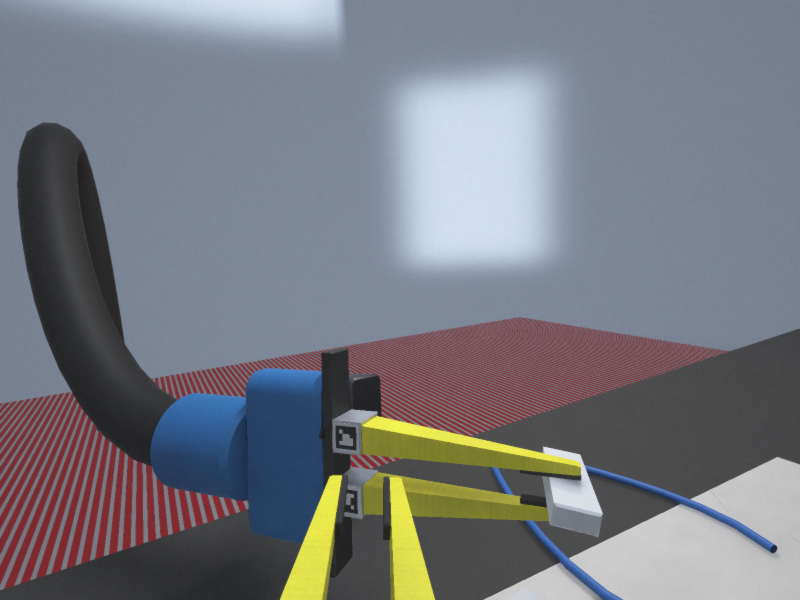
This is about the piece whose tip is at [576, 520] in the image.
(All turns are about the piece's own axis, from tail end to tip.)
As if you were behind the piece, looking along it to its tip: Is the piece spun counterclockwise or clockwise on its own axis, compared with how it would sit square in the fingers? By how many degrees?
counterclockwise, 9°
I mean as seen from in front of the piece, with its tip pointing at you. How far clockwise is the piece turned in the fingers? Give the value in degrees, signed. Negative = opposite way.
9
